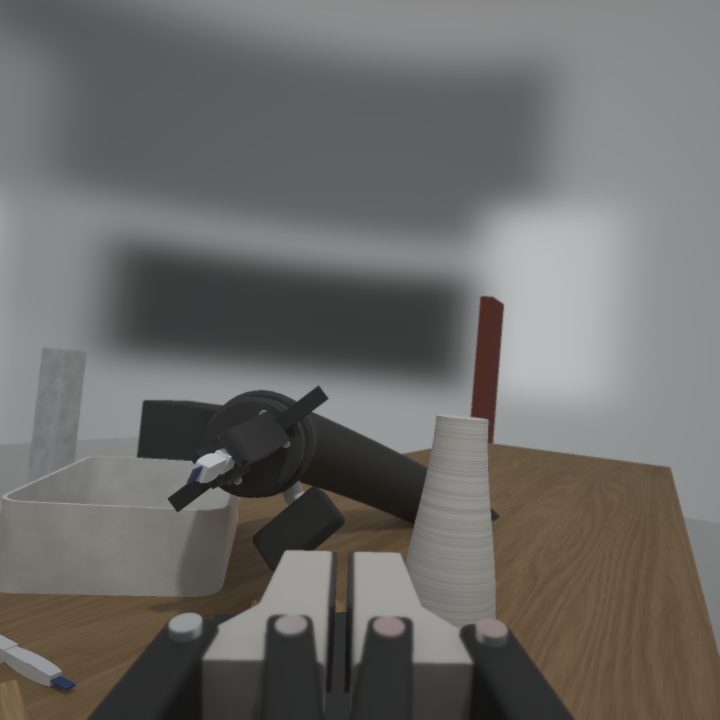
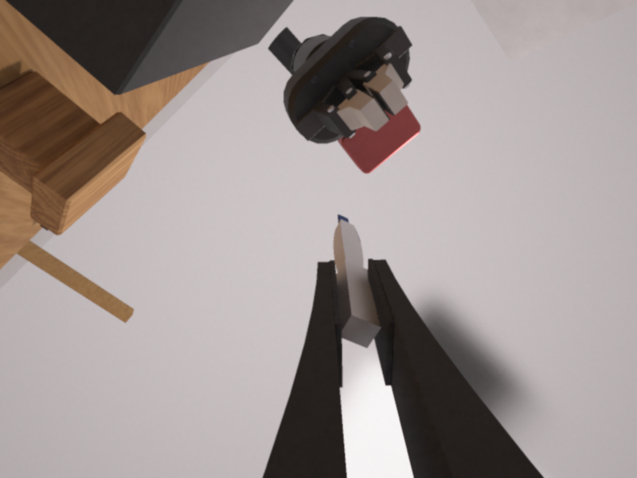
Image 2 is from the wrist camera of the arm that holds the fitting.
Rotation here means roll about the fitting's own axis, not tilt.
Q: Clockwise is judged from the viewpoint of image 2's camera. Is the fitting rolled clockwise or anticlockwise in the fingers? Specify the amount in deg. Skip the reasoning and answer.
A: Clockwise, 28°
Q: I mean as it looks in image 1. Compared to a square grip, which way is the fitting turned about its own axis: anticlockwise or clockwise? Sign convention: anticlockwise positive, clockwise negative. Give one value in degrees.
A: +28
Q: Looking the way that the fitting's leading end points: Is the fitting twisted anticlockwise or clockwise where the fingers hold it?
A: Clockwise
